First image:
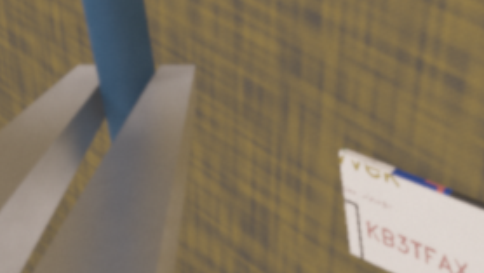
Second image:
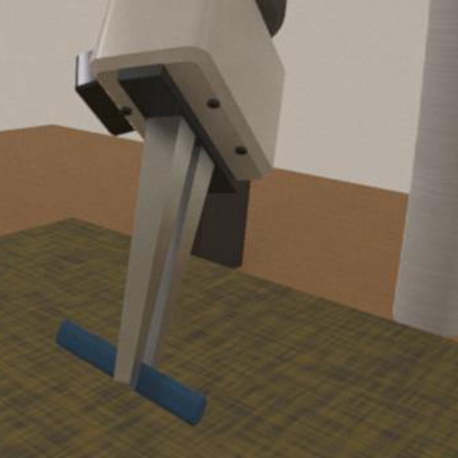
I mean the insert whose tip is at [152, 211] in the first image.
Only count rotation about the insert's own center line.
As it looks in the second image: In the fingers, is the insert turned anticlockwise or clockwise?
anticlockwise
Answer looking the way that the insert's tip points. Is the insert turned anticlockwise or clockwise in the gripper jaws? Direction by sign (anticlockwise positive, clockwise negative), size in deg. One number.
-17.7
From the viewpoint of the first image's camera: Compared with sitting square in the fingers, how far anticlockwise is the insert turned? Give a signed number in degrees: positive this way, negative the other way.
-17.7
